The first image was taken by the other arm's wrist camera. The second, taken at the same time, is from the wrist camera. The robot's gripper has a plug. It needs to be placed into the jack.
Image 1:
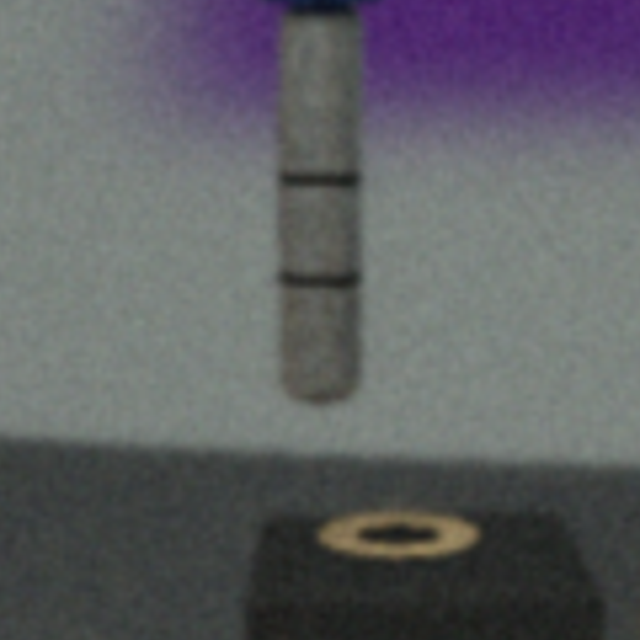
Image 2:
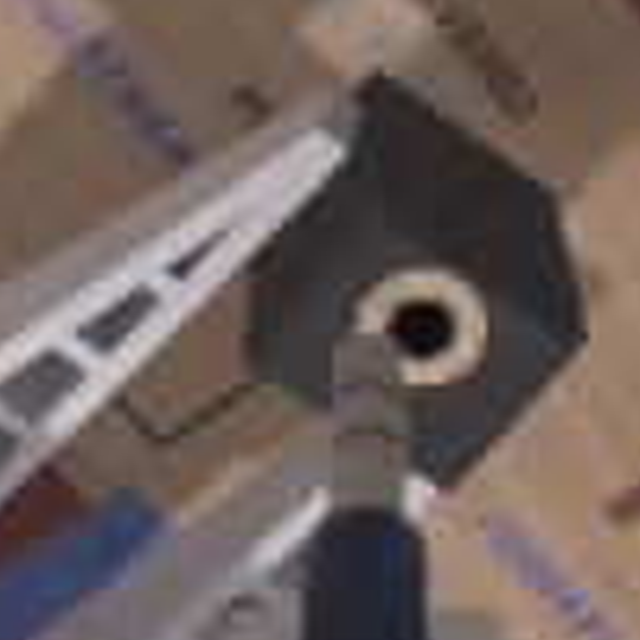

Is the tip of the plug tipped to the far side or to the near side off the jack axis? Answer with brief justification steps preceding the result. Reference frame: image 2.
If it were straight, the plug would be seen about 28° from end-on
It's seen about 31° from end-on
Its back end leans 31 - 28 = 3° to the far side, so its tip points to the near side
Final answer: Near side
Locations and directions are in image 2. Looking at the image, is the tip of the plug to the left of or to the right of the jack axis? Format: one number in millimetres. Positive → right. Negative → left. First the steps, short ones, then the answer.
Tip at (368, 357), jack at (421, 328)
Gap along the axis ≈ 11.1 mm
Pushed straight in, it lands at (367, 301)
Its miss has a component of 53.1 px left
Scale that way ≈ 10.57 px/mm
Offset = 53.1 / 10.57 = 5.0 mm
Final answer: -5.0
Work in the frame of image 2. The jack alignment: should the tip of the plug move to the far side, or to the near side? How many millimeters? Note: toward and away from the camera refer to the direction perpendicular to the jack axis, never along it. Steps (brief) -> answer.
Image 2: tip at (368, 357), jack at (421, 328)
Image 1: tip at (320, 397), jack at (398, 534)
Let g be the gap along the axis, d the offset away from image 2's camera, and s the offset to the right in image 2
s ≈ -5.0 mm
In image 2 it looks 2.3 mm out along the axis: 0.46 g + 0.89 d + 0.02 s = 2.3
In image 1 it looks 10.5 mm out along the axis: 0.97 g - 0.2 d + 0.17 s = 10.5
Solving: g = 11.1 mm, d = -3.0 mm
Final answer: Far side, 3.0 mm
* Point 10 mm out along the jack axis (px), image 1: (397, 409)
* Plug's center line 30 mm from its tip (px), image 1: (321, 3)
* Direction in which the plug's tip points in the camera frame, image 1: [-0.01, 1.00, 0.09]
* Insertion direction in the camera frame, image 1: [0.00, 1.00, 0.05]
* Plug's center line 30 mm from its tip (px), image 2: (365, 554)
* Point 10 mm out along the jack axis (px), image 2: (425, 379)
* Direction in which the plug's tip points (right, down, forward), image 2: [0.00, -0.30, 0.95]
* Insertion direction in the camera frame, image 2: [-0.02, -0.26, 0.96]
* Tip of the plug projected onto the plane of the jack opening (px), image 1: (322, 538)
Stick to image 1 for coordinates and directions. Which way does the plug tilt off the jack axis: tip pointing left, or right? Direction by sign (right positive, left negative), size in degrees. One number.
-1
